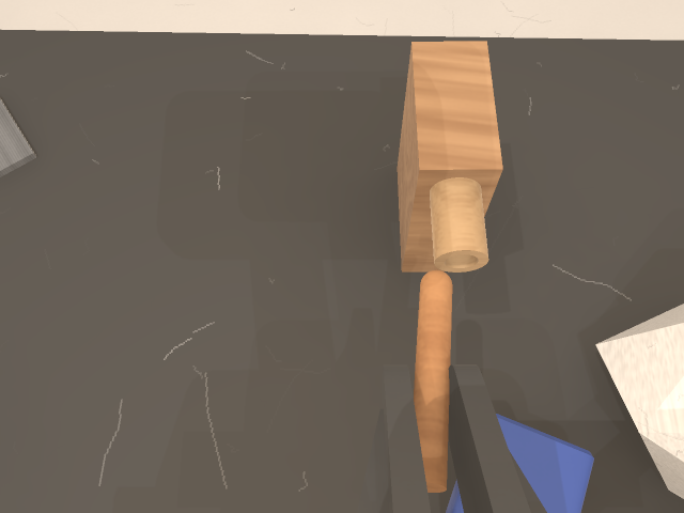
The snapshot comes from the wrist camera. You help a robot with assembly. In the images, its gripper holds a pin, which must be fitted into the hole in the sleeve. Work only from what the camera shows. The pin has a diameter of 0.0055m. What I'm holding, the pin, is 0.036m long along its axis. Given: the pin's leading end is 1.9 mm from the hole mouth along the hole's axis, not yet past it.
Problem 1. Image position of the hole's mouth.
[461, 261]
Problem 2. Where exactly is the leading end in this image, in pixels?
[436, 272]
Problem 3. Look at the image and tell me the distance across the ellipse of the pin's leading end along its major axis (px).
15 px
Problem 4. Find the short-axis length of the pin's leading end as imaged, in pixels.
8 px
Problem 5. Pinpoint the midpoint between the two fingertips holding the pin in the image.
[425, 385]
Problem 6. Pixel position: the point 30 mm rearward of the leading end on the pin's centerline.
[429, 443]
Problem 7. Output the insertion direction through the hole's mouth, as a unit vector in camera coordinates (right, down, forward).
[0.00, -0.91, 0.42]
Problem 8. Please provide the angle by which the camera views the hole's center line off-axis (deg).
66.1°
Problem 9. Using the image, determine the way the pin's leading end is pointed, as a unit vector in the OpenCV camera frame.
[0.12, -0.83, 0.55]
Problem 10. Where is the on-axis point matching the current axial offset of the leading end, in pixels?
[462, 271]
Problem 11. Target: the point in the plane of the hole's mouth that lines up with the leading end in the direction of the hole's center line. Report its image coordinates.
[436, 262]
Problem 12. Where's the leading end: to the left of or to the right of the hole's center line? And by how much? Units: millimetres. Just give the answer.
Left, 4.3 mm
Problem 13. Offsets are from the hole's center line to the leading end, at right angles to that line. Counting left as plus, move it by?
-4.3 mm
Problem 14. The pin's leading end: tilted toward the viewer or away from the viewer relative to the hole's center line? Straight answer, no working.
Away
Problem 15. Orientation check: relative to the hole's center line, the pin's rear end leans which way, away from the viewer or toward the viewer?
Toward
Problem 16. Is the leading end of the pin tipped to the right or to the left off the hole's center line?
Right
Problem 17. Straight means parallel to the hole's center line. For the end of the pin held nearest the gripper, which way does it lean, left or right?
left
